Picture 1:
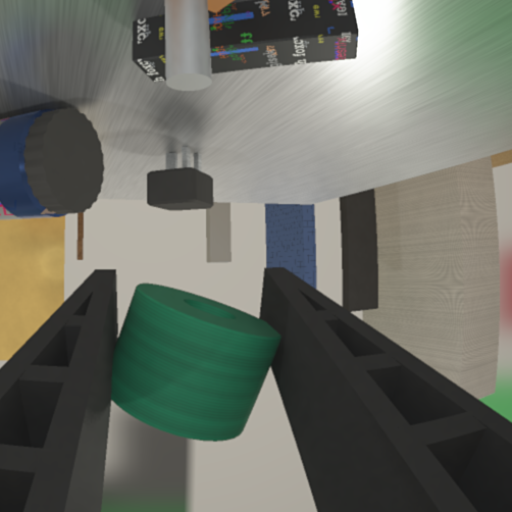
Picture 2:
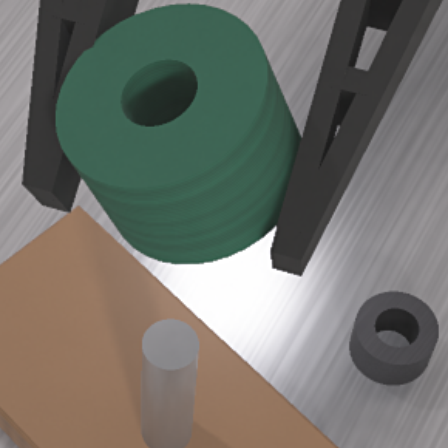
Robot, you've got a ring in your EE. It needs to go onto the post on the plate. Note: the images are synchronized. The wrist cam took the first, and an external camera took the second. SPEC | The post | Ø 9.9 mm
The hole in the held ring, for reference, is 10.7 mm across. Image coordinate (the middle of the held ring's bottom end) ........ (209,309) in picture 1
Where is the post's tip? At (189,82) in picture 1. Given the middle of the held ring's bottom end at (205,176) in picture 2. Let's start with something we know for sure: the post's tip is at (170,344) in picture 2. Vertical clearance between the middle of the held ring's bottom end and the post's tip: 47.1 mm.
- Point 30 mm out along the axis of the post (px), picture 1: (191,222)
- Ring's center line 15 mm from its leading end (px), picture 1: (183,378)
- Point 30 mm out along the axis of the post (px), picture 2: (174,253)
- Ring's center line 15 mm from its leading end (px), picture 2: (172,116)
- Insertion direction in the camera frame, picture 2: [0.00, 0.49, 0.87]
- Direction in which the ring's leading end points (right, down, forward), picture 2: [0.34, 0.47, 0.82]
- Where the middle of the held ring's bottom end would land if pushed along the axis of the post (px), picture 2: (193,330)
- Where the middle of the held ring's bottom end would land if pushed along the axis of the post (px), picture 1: (205,75)
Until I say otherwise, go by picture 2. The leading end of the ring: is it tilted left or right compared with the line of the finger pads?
Right
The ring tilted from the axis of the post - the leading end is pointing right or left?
Right
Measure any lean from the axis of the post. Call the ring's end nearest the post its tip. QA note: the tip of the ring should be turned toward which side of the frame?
Left
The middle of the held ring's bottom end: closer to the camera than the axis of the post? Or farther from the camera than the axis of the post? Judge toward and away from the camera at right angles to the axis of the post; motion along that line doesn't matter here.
Farther
